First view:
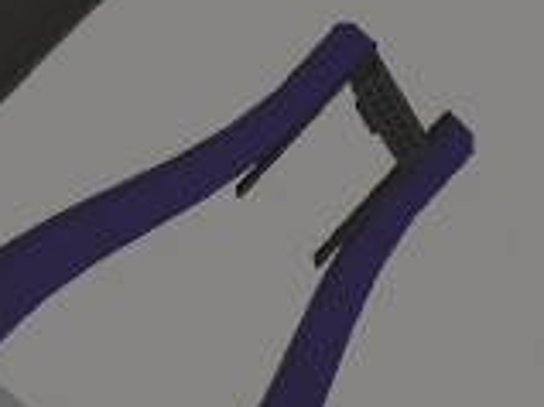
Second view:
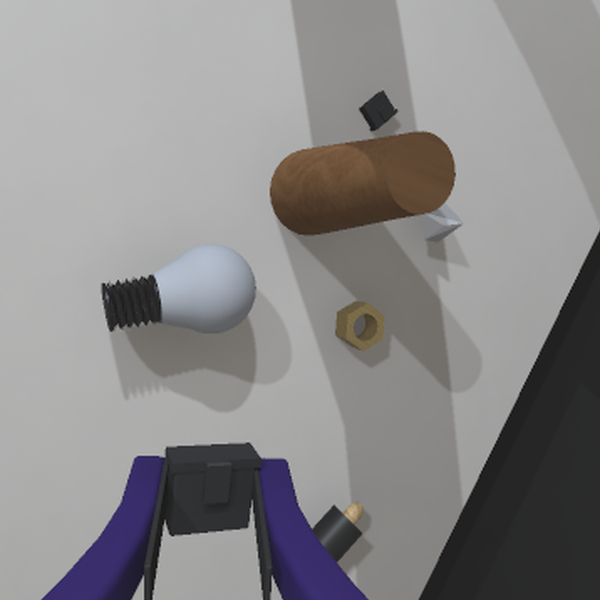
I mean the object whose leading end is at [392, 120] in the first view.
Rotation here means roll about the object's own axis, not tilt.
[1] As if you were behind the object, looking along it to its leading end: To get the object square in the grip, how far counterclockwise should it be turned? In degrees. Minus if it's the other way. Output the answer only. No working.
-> -16.0
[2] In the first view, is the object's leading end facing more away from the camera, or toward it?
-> Toward
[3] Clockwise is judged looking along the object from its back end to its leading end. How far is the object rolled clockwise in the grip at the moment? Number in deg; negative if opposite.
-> -16.0
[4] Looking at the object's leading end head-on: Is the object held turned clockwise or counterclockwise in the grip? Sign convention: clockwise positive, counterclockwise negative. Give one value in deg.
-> 16.0
